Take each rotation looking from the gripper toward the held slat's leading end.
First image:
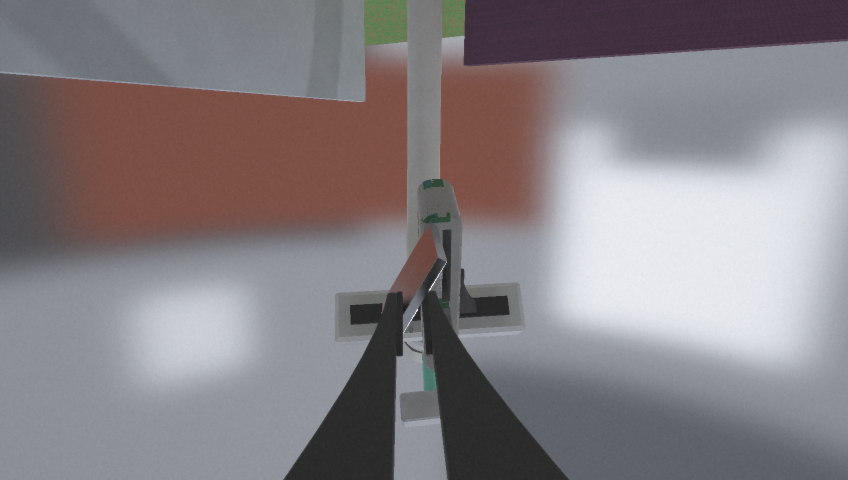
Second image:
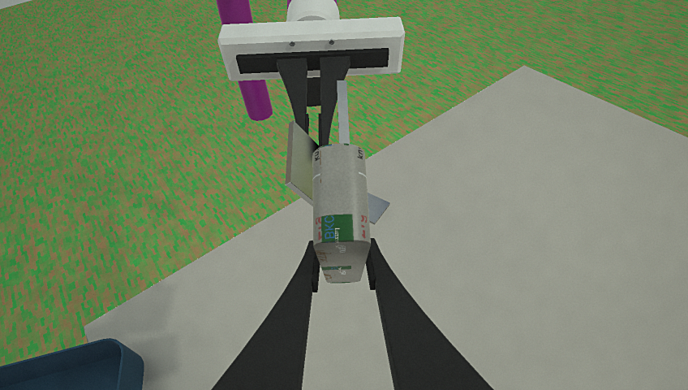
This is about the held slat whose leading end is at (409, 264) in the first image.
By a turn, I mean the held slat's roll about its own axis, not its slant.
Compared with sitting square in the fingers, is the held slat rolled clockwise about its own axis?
Yes

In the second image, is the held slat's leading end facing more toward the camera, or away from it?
Toward
